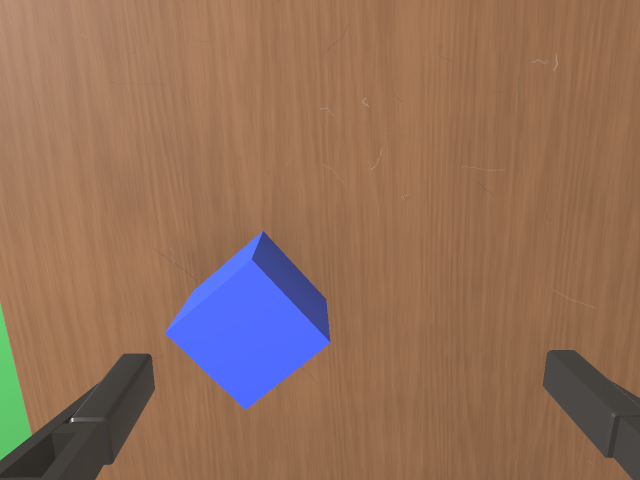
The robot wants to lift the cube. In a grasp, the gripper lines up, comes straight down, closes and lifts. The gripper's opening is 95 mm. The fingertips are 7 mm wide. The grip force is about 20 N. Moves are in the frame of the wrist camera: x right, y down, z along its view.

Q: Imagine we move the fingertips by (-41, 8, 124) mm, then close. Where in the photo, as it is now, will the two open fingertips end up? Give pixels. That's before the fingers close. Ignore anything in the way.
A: (161, 318) and (347, 317)

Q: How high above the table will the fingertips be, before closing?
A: 34 mm

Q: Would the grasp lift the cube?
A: Yes.

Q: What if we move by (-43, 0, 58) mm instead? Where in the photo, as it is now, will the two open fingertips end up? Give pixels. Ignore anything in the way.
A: (92, 326) and (351, 325)

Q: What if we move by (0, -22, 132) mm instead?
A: (244, 258) and (423, 257)
